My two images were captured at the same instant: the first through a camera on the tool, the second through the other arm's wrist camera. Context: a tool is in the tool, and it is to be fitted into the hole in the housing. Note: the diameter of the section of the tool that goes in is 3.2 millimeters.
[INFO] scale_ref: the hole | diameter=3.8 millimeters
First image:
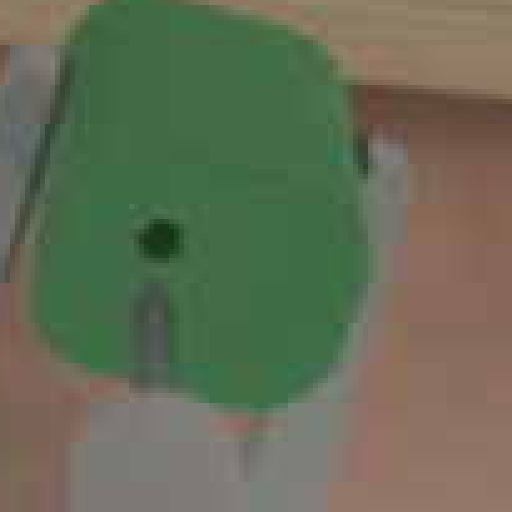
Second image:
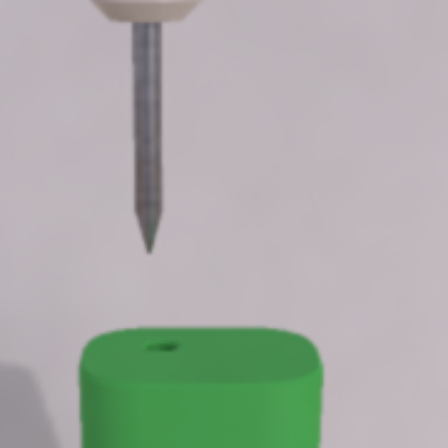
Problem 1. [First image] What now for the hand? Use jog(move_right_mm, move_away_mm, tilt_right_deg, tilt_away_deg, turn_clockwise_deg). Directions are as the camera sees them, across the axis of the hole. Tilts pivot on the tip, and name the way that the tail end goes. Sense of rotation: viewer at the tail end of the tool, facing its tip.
jog(0.7, 2.1, 0, 0, 0)
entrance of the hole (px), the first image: (159, 242)
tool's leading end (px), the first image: (152, 280)
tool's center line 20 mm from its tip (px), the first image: (154, 411)
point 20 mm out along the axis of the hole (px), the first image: (162, 363)
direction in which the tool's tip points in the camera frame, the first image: [0.00, -0.61, 0.79]
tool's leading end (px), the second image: (149, 253)
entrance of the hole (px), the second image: (161, 345)
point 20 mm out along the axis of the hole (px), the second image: (159, 171)
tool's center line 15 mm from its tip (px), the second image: (147, 118)
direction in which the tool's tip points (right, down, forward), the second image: [0.00, 0.92, 0.40]
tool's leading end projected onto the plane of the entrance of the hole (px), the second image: (150, 341)
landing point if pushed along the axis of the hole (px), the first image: (151, 219)
